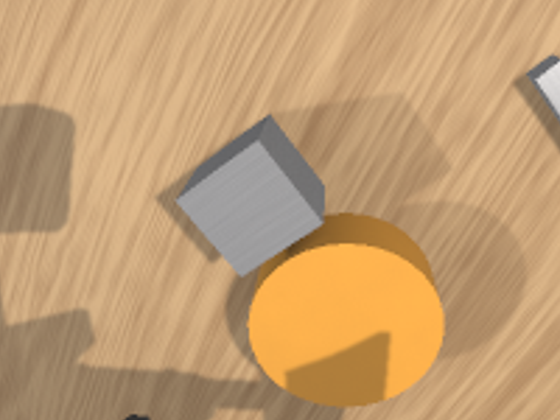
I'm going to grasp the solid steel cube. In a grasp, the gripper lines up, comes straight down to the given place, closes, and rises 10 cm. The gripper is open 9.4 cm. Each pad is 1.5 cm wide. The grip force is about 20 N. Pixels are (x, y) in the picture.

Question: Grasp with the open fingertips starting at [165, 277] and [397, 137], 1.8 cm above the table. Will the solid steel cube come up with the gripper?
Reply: Yes
